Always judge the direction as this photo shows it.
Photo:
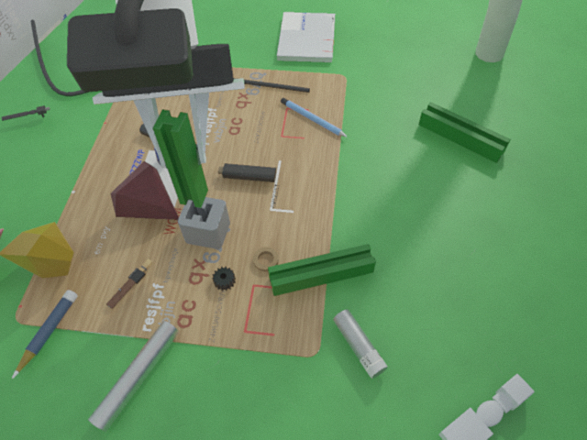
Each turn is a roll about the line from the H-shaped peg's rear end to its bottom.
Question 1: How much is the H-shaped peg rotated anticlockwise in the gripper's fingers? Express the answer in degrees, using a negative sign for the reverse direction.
-20
